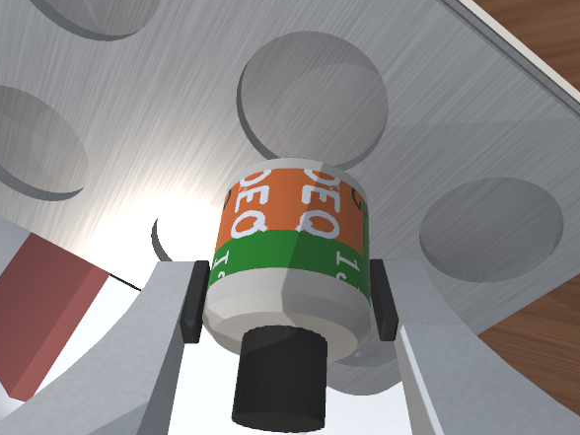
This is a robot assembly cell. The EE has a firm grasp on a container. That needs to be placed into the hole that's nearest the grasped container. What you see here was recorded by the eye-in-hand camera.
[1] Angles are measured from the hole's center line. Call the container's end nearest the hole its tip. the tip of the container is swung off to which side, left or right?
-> left
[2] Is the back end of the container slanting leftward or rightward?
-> It slants rightward.
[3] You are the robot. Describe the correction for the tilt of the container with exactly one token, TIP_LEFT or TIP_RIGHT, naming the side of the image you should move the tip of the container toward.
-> TIP_RIGHT
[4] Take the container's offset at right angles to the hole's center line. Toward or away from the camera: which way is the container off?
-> Away from the camera
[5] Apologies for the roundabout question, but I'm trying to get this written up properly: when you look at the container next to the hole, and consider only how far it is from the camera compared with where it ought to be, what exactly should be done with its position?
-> Move it closer to the camera
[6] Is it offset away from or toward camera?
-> Away
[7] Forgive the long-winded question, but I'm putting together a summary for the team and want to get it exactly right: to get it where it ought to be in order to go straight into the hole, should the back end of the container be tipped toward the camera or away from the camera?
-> Toward
